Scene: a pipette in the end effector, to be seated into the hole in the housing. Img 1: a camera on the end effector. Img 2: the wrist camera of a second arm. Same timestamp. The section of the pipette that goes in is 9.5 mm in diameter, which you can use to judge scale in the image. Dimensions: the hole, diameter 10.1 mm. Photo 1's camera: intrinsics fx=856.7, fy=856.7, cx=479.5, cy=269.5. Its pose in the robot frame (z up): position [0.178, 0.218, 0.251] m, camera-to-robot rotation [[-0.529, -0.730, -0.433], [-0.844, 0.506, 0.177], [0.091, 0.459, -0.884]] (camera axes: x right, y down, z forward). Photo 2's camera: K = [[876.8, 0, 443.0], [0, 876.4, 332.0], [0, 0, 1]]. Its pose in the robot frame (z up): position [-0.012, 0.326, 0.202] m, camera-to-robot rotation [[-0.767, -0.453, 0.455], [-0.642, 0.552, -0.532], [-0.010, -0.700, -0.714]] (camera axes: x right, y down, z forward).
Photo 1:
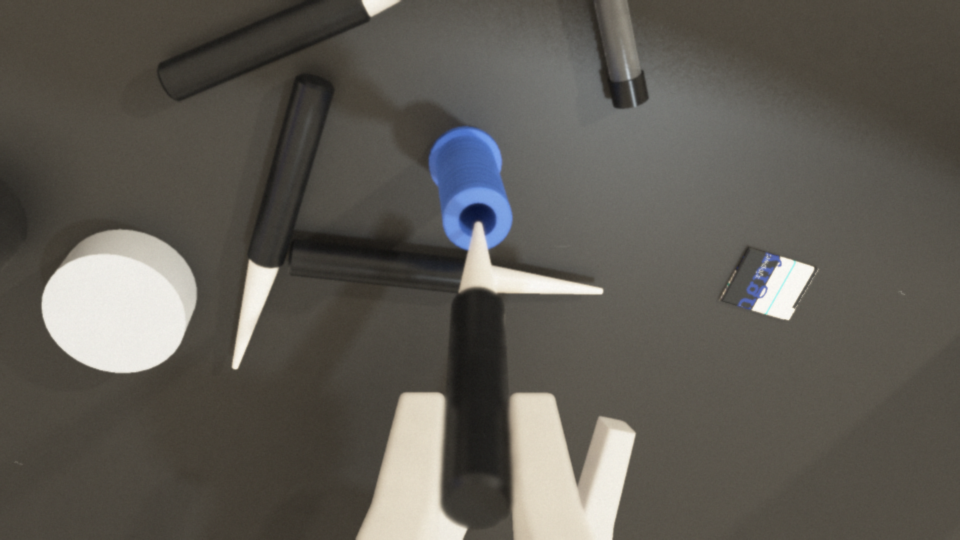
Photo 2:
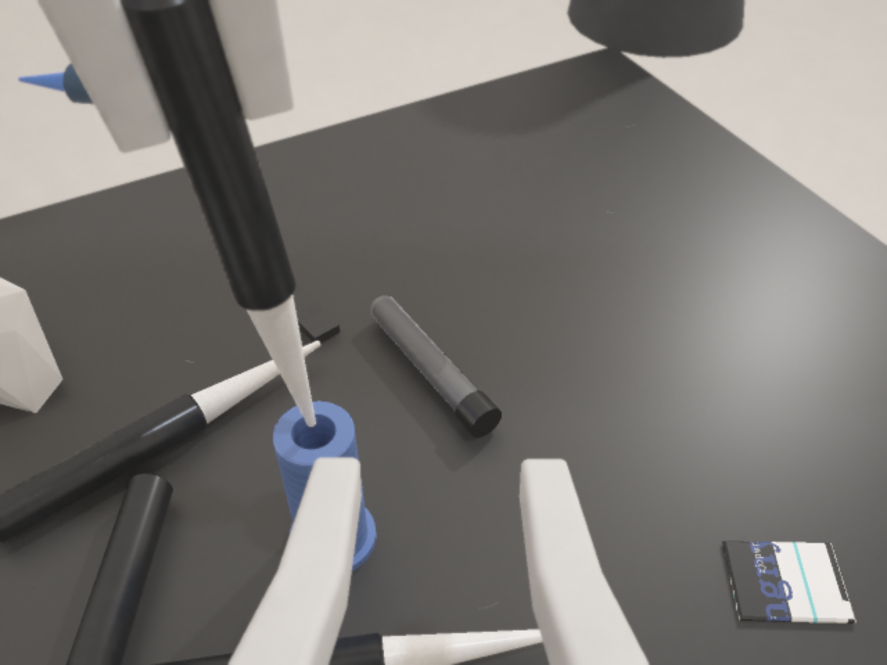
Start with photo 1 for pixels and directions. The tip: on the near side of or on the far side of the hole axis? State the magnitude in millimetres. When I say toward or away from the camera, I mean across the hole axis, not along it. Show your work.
Photo 1: tip at (478, 225), hole at (477, 220)
Photo 2: tip at (311, 423), hole at (313, 431)
Let g be the gap along the axis, d the offset away from photo 1's camera, and s the offset to the right in photo 1
s ≈ -0.1 mm
In photo 1 it looks 1.3 mm out along the axis: 0.42 g + 0.91 d = 1.3
In photo 2 it looks 1.9 mm out along the axis: 0.63 g - 0.75 d + 0.2 s = 1.9
Solving: g = 3.1 mm, d = 0.0 mm
=> 0.0 mm

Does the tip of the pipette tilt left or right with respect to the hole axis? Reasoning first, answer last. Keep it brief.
Tip at (478, 225)
50 mm back along its center line: (477, 327)
If it were straight, that would be at (499, 323)
The difference has a component of 22.1 px left
At about 4.77 px/mm, that's 22.1 / 4.77 = 4.6 mm
Its tail end leans asin(4.6 / 50) = 5° that way, so its tip points right
=> right
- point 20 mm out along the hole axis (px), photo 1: (484, 253)
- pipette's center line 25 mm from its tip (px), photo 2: (286, 350)
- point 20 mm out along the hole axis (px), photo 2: (302, 372)
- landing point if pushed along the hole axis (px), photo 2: (313, 431)
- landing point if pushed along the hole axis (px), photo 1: (477, 220)
